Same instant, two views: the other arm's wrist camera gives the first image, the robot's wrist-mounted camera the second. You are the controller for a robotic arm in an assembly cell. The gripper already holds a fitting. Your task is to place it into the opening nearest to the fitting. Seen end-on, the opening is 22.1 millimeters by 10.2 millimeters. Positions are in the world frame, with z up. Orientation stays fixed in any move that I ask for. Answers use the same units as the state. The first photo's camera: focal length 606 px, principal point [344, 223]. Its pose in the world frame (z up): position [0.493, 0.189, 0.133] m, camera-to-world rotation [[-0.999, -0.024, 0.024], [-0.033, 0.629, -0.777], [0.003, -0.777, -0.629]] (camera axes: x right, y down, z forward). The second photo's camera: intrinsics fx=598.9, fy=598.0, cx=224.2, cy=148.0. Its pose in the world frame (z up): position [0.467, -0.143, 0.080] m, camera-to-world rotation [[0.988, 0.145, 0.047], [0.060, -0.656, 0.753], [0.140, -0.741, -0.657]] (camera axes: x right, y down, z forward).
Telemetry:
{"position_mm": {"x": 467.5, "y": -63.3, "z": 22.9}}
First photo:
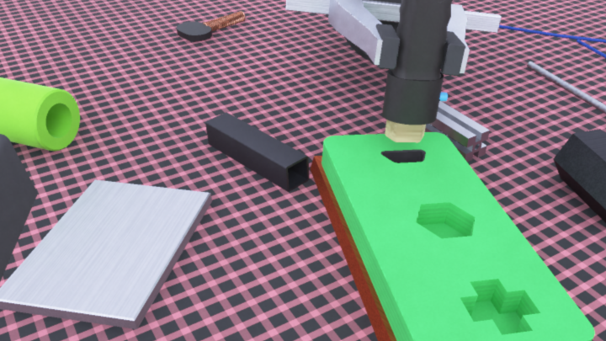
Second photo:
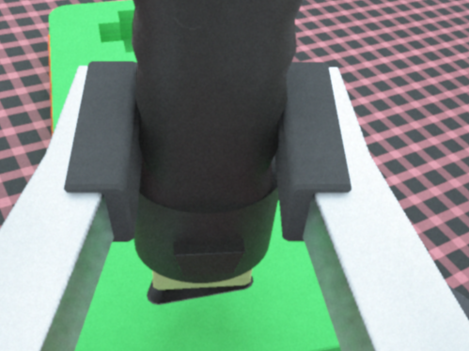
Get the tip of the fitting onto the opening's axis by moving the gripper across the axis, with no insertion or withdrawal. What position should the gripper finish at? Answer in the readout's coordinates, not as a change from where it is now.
{"x": 466.5, "y": -59.2, "z": 22.9}
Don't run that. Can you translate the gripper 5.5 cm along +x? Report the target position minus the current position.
{"x": 55.0, "y": 0.0, "z": 0.0}
